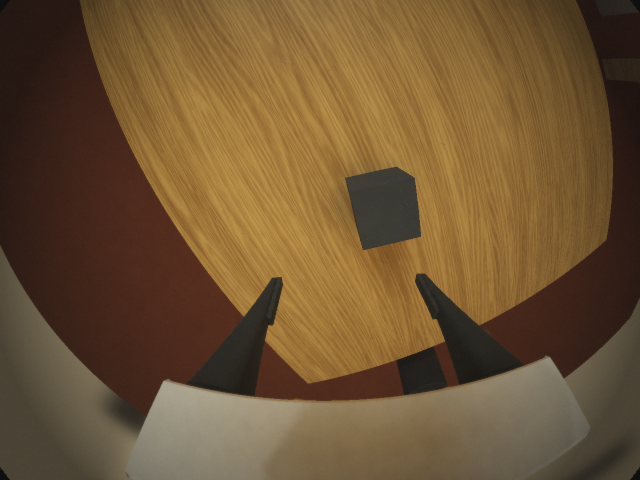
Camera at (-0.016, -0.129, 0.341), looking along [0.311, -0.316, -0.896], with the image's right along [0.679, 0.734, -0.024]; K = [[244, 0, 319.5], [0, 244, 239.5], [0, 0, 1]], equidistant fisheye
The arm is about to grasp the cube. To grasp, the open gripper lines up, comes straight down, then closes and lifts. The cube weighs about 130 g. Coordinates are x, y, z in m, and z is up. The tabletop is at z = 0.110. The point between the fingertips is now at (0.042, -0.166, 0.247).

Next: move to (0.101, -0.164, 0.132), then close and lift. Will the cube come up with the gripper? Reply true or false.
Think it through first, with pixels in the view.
Open fingertips: (346, 247) and (410, 246)
Their height above the table: 0.022 m
Way in: clear.
Between the pads: nothing. They close 0.011 m to the side of it.
Answer: false
